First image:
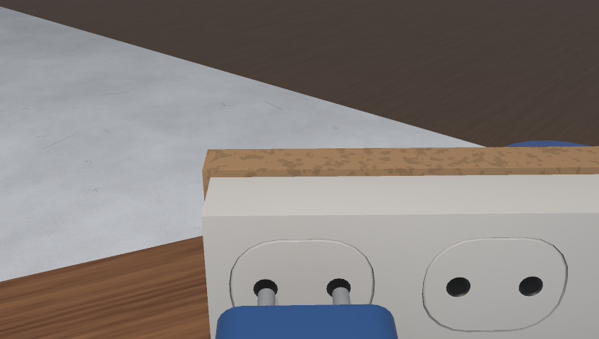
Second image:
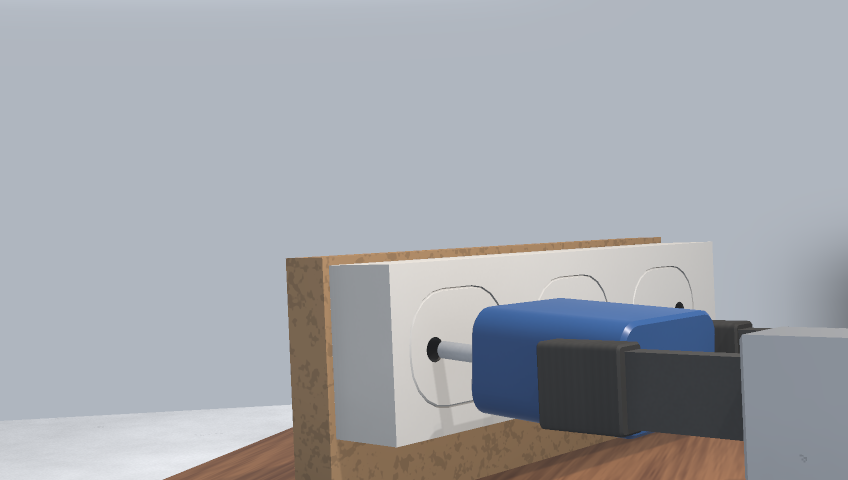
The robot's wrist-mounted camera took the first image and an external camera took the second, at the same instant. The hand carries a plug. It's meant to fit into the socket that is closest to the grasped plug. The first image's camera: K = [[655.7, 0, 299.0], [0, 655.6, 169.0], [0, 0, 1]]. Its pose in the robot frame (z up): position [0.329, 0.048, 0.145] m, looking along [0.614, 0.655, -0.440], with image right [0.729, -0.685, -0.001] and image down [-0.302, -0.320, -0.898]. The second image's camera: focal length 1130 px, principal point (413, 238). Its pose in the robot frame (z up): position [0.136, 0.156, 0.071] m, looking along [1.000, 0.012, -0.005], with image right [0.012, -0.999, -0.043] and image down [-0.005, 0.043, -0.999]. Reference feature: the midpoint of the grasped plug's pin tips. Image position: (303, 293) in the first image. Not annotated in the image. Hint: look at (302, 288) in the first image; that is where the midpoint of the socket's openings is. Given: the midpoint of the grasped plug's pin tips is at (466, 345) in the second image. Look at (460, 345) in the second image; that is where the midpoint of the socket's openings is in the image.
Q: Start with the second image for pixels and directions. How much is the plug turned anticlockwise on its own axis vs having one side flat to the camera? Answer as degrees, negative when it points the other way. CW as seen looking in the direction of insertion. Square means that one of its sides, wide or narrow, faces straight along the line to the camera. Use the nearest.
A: 11
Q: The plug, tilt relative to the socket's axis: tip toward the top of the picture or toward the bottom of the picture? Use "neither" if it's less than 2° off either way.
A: up
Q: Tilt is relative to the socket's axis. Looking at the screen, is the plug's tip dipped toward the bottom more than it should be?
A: No
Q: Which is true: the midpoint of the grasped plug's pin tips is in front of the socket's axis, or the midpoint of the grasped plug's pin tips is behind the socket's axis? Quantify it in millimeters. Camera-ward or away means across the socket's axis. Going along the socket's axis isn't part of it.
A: 0.3 mm behind
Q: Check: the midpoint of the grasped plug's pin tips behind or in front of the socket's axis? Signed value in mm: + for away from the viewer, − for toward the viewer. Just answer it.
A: 0.3
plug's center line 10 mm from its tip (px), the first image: (304, 320)
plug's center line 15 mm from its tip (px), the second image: (513, 351)
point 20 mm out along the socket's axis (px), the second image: (522, 348)
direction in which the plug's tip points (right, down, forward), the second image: [-0.74, -0.04, 0.68]
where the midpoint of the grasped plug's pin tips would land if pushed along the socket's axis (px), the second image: (460, 345)
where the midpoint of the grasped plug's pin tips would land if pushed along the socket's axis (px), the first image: (303, 288)
